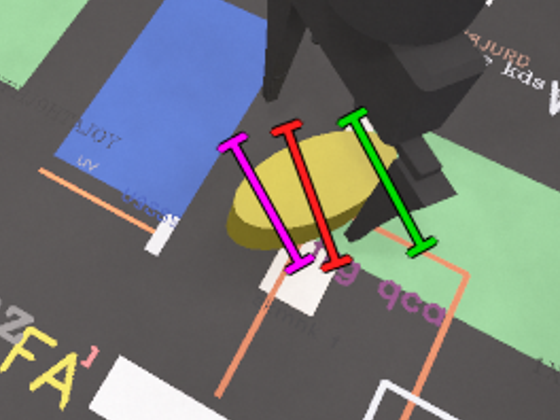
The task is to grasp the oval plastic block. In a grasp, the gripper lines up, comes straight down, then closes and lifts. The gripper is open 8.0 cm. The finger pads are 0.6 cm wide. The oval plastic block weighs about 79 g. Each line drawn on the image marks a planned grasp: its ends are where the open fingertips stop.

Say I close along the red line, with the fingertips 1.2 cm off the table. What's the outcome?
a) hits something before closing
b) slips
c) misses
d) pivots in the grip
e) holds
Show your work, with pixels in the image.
Open fingertips: (286, 127) and (336, 263)
Way in: clear.
The fingers overlap it by 1.7 cm from their tips.
Width at the pads: 4.4 cm
Once gripped, the pads press on it about 10° from head-on.
Weight: about 79 g
Center of mass: (309, 190), 0.1 cm horizontally from the middle of where it's gripped
The pads can hold that.
Answer: e
